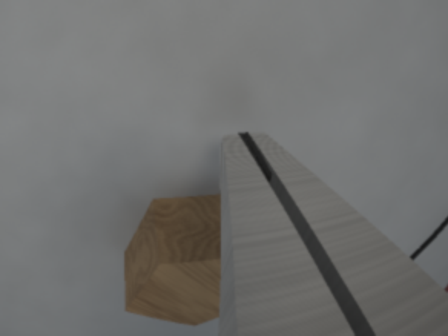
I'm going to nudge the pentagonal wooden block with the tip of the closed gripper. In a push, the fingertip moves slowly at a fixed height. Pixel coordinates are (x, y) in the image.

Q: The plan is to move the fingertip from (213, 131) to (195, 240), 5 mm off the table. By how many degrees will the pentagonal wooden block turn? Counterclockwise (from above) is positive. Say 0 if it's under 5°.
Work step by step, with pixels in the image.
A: In the image, it goes mostly down.
The center of mass is at (199, 264). Projected to the push's height, it's at (195, 243).
The push's line passes through the center of mass.
Pushing down, through the center of mass, slides it with almost no turn.
Answer: 0
